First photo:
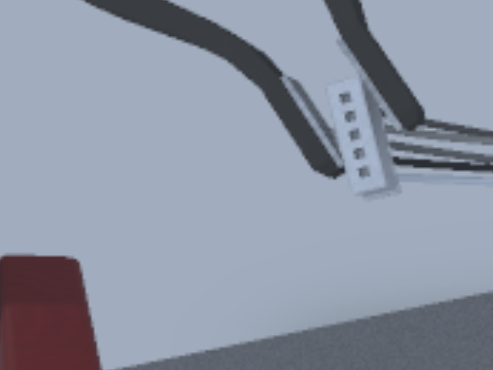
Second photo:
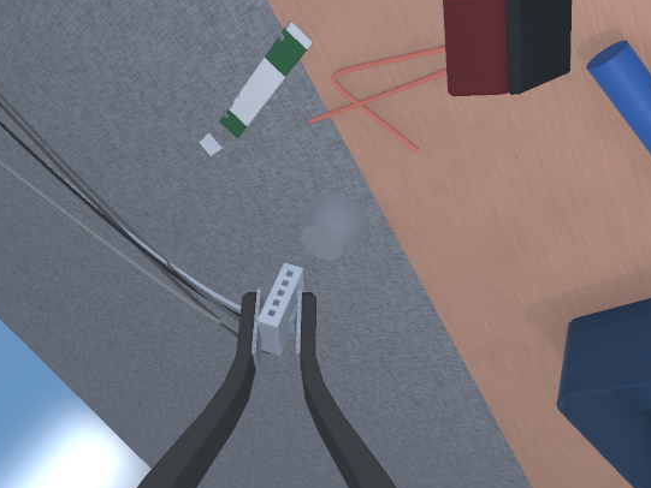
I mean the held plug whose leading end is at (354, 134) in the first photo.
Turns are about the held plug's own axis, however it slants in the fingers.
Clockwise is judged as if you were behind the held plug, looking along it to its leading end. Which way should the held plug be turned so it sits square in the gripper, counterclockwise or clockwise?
clockwise
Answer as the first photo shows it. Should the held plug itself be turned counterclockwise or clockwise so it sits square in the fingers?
counterclockwise
